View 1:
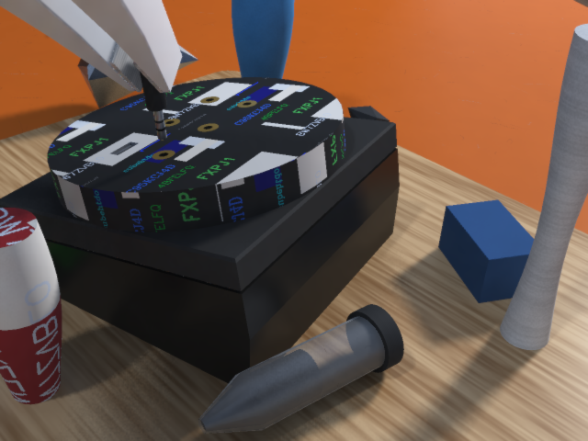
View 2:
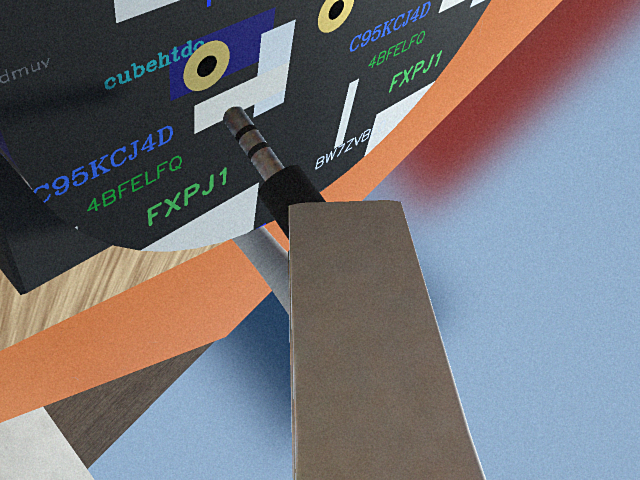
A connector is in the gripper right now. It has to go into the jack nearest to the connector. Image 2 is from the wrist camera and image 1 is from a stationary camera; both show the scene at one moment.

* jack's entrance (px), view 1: (163, 154)
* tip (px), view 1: (162, 138)
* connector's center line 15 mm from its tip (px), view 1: (156, 103)
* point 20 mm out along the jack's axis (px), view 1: (152, 105)
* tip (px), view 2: (230, 112)
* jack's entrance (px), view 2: (206, 66)
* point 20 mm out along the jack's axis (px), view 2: (293, 142)
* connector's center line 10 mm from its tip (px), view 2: (265, 161)
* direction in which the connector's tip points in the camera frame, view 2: [-0.55, -0.79, 0.28]
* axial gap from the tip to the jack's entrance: 7.8 mm
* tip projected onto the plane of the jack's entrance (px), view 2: (199, 83)
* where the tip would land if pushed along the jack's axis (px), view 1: (166, 157)

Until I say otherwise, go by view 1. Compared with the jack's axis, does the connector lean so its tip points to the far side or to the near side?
far side

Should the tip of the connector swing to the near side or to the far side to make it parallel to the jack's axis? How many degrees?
near side, 11.9°

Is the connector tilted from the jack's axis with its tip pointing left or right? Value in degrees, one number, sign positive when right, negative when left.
-1.6

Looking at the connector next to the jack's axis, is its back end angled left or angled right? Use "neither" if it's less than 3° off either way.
neither

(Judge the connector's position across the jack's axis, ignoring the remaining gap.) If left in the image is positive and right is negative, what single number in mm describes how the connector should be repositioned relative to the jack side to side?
+1.0 mm

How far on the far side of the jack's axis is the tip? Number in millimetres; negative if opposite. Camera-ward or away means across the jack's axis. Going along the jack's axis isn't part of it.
-3.0
